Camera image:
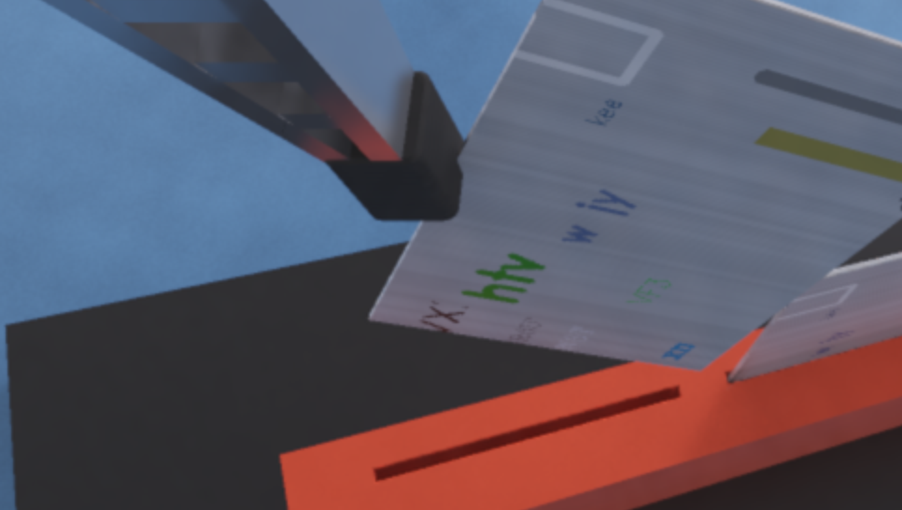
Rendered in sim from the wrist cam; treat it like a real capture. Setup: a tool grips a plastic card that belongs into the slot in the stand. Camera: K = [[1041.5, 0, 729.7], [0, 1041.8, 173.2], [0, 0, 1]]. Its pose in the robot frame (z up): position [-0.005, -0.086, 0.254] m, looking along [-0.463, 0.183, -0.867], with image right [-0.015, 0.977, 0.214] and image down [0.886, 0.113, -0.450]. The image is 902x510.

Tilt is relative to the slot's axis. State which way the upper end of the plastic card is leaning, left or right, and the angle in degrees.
Right, 15 degrees
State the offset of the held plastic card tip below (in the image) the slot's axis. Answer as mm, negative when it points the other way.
-6
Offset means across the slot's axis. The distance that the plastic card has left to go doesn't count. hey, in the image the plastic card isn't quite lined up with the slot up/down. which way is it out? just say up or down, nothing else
up
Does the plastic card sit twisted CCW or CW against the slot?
It sits twisted 18° CW.
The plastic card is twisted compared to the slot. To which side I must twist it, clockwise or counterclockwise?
Counterclockwise
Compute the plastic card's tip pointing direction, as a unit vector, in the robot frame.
[0.09, -0.26, -0.96]
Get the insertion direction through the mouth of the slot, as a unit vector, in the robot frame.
[0.00, 0.00, -1.00]
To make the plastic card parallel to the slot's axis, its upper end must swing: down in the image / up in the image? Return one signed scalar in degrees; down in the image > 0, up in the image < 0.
5
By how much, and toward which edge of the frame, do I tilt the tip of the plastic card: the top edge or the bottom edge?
5° toward the top edge
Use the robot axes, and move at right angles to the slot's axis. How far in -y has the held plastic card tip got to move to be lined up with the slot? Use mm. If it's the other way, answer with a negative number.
0
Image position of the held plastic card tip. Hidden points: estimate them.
[545, 345]
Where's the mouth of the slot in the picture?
[534, 431]
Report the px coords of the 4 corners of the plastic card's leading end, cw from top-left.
[379, 316], [692, 365], [692, 370], [378, 321]
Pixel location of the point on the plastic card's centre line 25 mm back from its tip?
[605, 281]
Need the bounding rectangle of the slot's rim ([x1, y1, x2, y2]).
[374, 385, 680, 481]
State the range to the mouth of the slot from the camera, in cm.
19.5 cm
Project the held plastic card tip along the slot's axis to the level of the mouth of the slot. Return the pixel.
[535, 395]
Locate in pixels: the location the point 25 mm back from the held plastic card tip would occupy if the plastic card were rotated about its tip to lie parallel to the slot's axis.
[556, 288]
